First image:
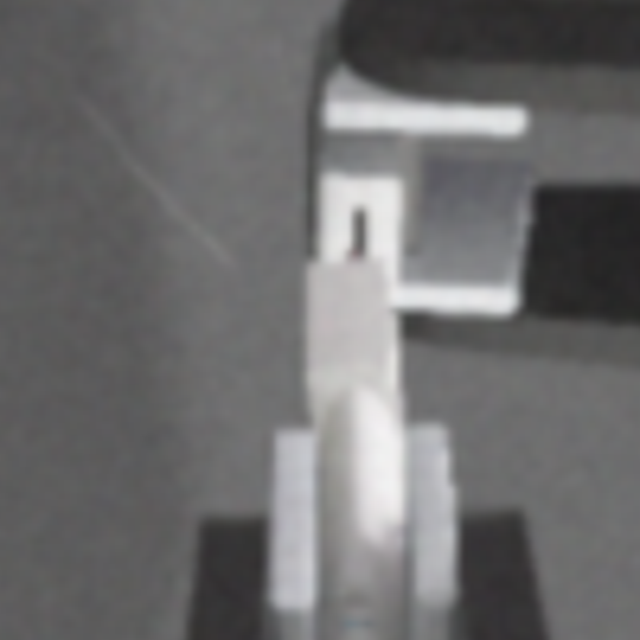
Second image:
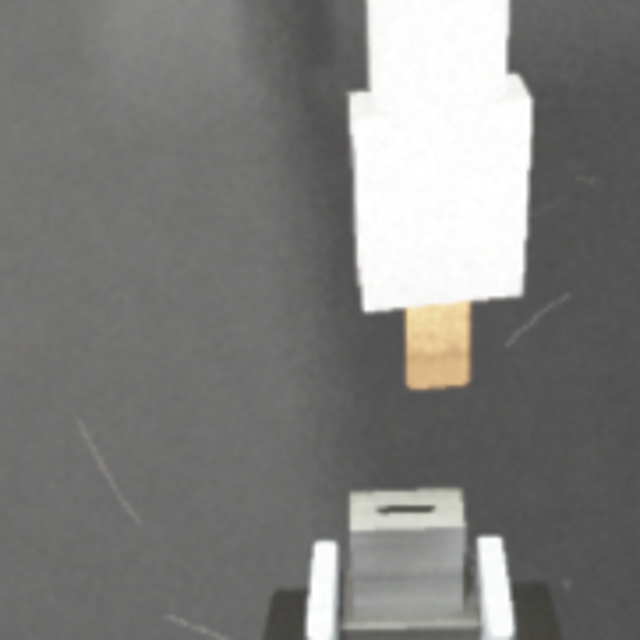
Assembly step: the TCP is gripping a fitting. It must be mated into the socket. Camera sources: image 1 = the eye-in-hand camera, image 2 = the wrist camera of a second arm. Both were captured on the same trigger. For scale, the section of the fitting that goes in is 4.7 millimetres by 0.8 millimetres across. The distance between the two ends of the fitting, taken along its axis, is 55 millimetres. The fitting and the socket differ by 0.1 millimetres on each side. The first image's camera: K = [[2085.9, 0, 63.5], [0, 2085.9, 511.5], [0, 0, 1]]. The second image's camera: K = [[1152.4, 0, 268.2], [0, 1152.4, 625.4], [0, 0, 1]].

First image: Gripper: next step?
Swing the fitting's tail end 3° to the left, pivoting on its tip. Twist it 6° clockwise, as seen from its tail end. Move the fitting 2.7 mm away from the viewer. Then guide it straight in.
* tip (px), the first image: (353, 278)
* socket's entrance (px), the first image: (359, 237)
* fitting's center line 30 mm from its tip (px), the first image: (360, 536)
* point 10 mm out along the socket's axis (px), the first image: (353, 304)
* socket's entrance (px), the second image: (406, 509)
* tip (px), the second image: (438, 384)
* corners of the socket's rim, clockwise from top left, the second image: (376, 506), (435, 504), (435, 511), (376, 514)
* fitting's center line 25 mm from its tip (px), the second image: (437, 31)
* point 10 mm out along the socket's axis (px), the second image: (403, 402)
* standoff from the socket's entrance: 11.5 mm
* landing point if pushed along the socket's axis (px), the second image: (438, 508)
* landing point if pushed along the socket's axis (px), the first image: (360, 203)
